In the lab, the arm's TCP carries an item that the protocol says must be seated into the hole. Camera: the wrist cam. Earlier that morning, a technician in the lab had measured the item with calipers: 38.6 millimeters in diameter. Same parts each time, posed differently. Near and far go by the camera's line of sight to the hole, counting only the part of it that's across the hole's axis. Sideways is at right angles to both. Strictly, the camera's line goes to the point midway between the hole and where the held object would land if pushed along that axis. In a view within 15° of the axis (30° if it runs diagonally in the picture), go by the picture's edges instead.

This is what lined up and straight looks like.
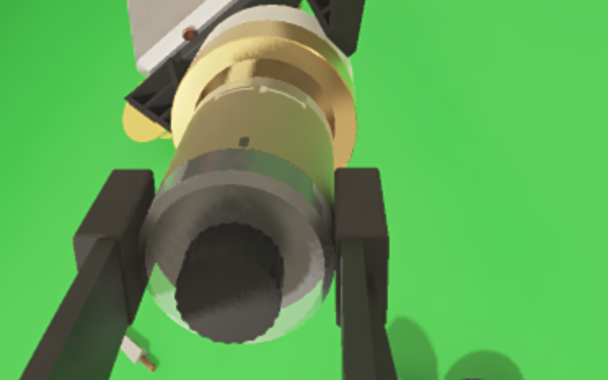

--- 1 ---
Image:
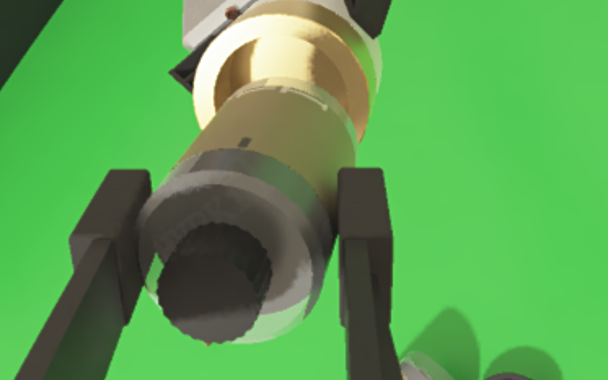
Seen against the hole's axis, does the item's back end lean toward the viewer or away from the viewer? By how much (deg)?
0°
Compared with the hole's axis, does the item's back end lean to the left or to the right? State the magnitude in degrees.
0°

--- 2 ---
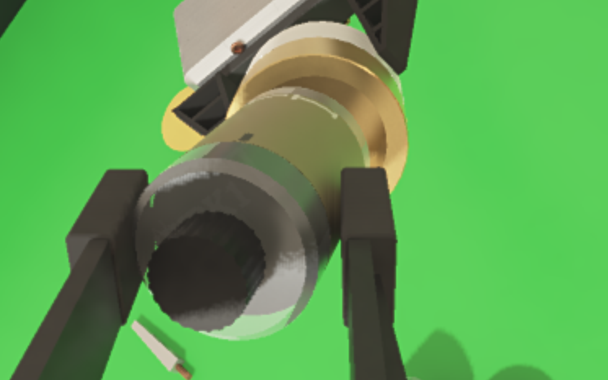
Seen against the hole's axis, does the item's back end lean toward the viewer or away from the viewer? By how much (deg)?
2° toward
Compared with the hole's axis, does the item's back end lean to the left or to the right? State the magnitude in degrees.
10° left

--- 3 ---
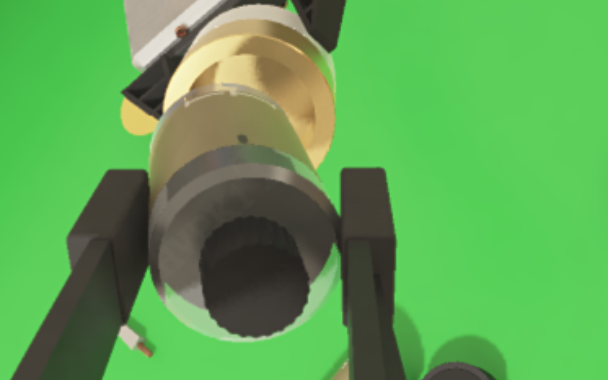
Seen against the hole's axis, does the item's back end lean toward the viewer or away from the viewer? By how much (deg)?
6° toward
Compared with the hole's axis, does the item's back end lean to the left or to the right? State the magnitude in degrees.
10° right

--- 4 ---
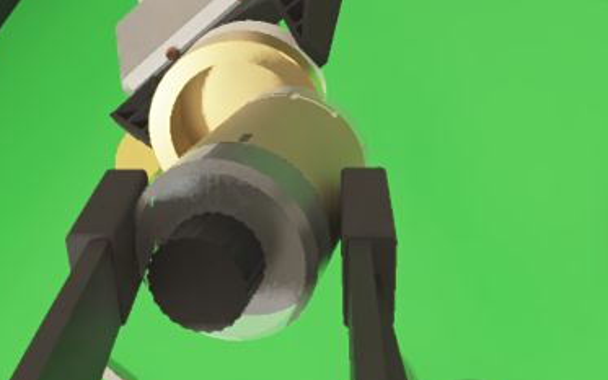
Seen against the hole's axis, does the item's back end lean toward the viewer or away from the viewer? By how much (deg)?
4° away
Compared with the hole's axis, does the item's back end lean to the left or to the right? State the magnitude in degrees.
11° left

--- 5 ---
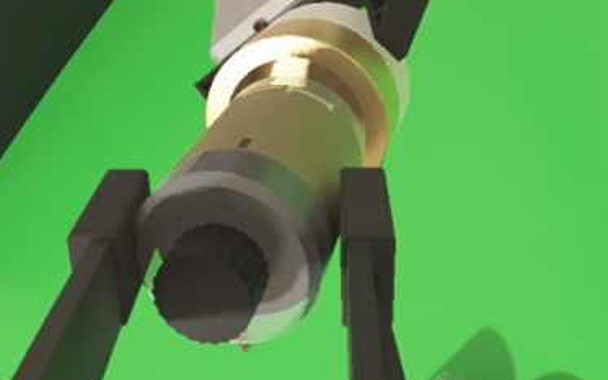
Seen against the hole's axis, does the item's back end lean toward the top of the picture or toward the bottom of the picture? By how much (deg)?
0°
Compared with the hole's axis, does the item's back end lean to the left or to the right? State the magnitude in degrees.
3° right

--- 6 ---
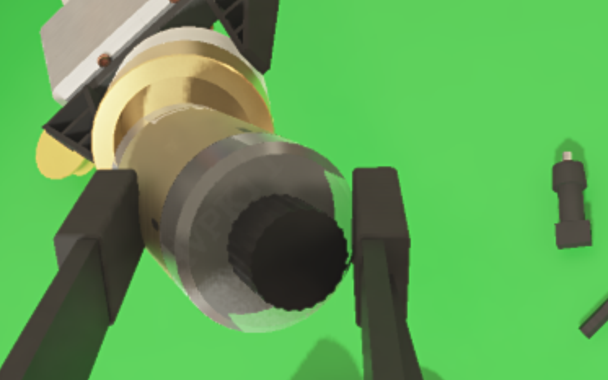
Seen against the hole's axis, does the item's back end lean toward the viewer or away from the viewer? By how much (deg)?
11° toward
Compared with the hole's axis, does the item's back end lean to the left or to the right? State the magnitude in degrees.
18° right

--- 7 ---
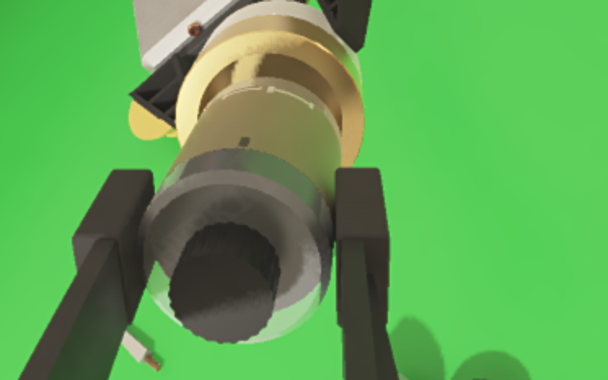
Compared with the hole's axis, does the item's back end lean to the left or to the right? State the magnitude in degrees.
2° left
